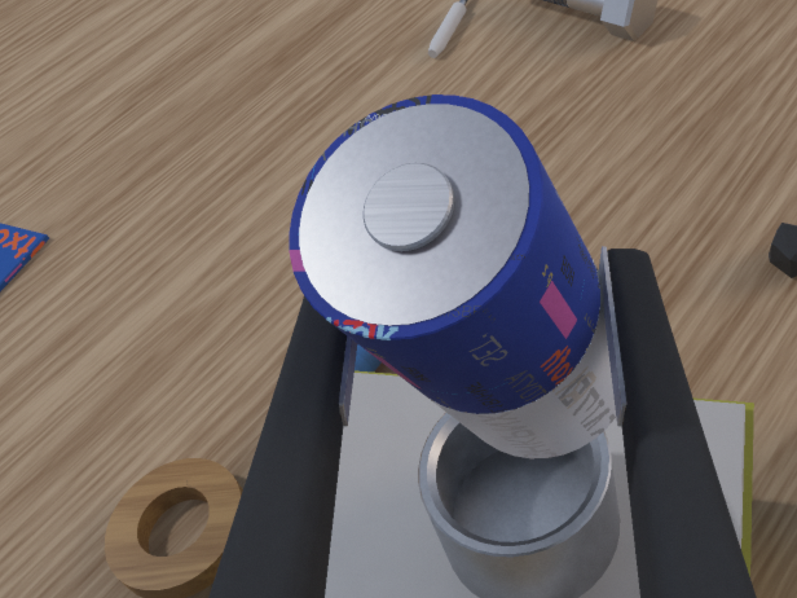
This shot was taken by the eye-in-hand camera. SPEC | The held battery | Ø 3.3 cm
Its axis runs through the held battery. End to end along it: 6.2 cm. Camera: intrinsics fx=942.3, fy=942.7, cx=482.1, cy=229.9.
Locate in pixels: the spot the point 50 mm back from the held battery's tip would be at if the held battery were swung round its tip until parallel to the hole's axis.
[495, 153]
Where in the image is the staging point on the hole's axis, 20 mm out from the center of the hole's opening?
[497, 409]
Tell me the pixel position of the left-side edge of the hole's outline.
[435, 481]
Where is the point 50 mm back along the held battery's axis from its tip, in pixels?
[442, 246]
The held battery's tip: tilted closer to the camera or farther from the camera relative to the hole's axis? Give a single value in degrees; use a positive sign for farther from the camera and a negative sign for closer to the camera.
14
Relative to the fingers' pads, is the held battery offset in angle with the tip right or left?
right
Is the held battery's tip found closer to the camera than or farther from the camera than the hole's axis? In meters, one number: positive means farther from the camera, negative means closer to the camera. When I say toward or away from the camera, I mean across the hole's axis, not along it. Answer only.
-0.0054
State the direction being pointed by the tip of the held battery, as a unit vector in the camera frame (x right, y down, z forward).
[0.31, 0.43, 0.85]
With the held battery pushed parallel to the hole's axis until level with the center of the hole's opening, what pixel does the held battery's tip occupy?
[564, 472]
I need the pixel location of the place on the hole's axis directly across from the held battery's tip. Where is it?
[481, 354]
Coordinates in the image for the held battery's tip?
[541, 364]
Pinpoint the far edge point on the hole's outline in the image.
[497, 396]
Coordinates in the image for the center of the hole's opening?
[513, 462]
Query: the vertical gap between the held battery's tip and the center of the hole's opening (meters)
0.0380 m
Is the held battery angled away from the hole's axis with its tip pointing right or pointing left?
right
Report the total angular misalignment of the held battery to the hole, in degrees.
18°
